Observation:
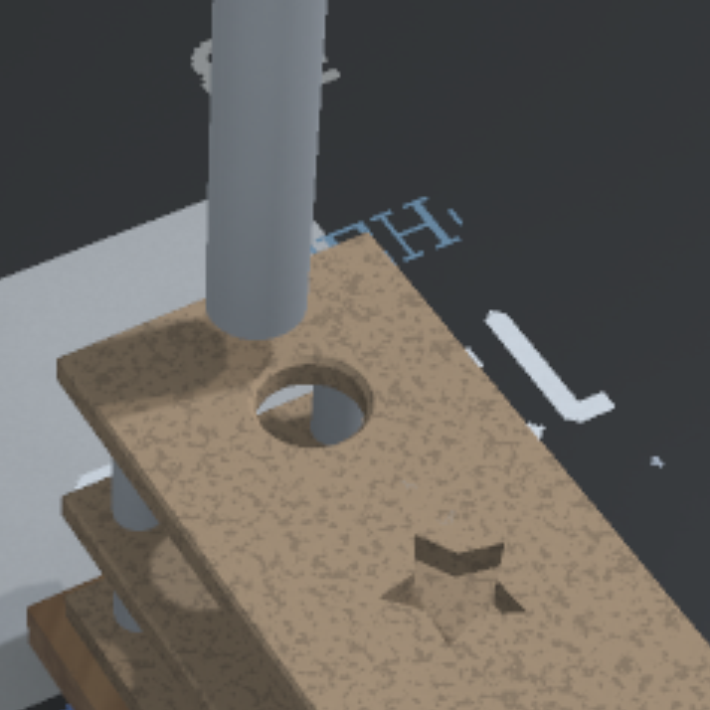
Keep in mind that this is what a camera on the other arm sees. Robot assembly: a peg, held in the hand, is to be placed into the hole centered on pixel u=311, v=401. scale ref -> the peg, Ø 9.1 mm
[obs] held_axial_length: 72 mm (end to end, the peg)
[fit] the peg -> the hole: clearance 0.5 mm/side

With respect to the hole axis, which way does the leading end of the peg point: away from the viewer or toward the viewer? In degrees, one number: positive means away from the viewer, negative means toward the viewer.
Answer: -1.1
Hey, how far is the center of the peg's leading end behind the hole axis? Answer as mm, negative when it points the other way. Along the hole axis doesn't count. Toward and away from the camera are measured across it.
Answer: 6.9
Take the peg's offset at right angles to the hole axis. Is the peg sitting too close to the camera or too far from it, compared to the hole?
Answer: Too far
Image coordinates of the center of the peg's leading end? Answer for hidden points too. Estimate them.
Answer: x=256, y=303
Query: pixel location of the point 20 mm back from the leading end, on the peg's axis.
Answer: x=264, y=127
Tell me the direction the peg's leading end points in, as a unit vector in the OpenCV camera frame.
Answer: [0.03, 0.55, 0.83]
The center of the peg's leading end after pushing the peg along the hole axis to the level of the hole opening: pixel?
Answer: x=254, y=342
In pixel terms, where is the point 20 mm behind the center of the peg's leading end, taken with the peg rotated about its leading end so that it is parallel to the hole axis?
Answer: x=263, y=130
